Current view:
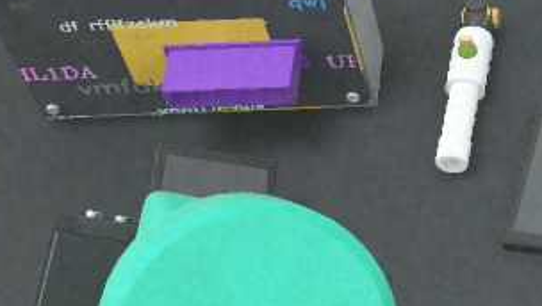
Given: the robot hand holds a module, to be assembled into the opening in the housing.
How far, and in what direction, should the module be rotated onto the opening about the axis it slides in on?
24 degrees counterclockwise
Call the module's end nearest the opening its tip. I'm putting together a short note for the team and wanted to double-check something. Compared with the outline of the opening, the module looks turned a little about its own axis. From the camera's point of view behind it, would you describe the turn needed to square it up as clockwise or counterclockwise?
Counterclockwise
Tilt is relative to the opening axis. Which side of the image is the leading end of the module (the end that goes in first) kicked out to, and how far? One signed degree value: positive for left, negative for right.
3°
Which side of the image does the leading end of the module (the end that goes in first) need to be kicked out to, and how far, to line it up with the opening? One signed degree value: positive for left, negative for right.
-3°
